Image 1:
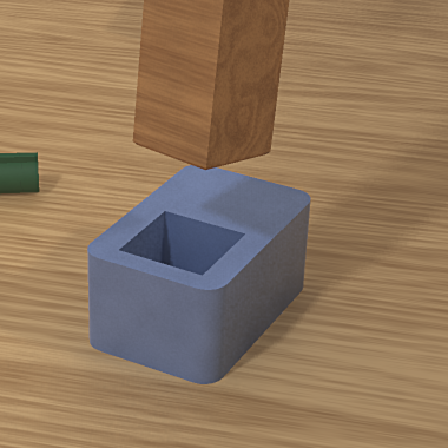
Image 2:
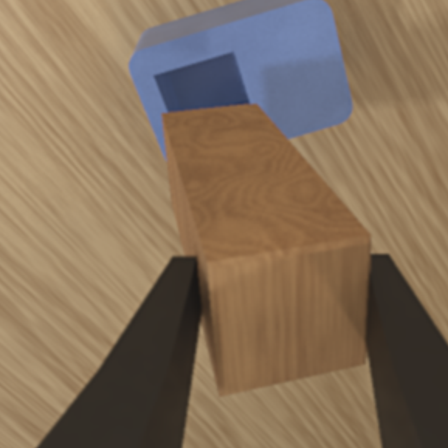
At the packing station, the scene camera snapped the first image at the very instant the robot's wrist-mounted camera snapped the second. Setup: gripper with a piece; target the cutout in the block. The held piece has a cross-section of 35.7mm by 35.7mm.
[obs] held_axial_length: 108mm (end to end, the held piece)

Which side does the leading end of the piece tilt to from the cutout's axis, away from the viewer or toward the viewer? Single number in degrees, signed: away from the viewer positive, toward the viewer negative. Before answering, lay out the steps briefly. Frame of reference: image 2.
Leading end at x=212, y=151
50 mm back along its center line: x=240, y=207
If it were straight, that would be at x=214, y=218
The difference has a component of 8.7 px toward the viewer
At about 2.81 px/mm, that's 8.7 / 2.81 = 3.1 mm
Its back end leans asin(3.1 / 50) = 4° that way, so its leading end points away from the viewer
Final answer: 4

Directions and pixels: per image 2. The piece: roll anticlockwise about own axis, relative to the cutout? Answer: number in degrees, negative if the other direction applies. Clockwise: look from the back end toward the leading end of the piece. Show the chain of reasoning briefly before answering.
Across its leading end, its midline runs from x=169, y=157 to x=255, y=146
Matched to the cutout, that would run from x=171, y=167 to x=253, y=137
So it's rolled about 14° clockwise
Final answer: -14

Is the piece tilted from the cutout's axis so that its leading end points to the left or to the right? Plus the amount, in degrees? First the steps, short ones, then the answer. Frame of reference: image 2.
Leading end at x=212, y=151
50 mm back along its center line: x=240, y=207
If it were straight, that would be at x=214, y=218
The difference has a component of 25.5 px to the right
At about 3.27 px/mm, that's 25.5 / 3.27 = 7.8 mm
Its back end leans asin(7.8 / 50) = 9° that way, so its leading end points to the left
Final answer: left, 9°

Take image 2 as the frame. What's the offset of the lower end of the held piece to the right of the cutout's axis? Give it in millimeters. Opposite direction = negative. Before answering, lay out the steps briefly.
Leading end at x=212, y=151, cutout at x=206, y=101
Gap along the axis ≈ 40.6 mm
Pushed straight in, it lands at x=212, y=115
Its miss has a component of 4.9 px to the right
Scale that way ≈ 2.27 px/mm
Offset = 4.9 / 2.27 = 2.2 mm
Final answer: 2.2

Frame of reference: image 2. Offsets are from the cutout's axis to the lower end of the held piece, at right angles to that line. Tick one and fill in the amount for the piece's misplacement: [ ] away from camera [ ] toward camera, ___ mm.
Away from camera, 6.3 mm

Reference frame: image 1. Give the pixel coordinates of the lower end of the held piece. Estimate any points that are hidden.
x=201, y=149

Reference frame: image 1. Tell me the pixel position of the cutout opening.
x=182, y=241

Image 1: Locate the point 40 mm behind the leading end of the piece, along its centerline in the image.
x=212, y=40

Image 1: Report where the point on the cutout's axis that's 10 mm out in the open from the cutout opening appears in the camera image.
x=183, y=219

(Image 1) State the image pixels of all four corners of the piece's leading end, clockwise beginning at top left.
x=137, y=144, x=198, y=131, x=265, y=154, x=205, y=170

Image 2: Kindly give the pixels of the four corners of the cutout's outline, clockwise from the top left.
x=153, y=75, x=233, y=51, x=257, y=126, x=181, y=148

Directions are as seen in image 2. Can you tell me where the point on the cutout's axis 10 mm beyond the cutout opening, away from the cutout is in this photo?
x=206, y=109

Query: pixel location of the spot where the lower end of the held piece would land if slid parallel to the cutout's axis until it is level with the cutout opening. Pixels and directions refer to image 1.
x=198, y=246
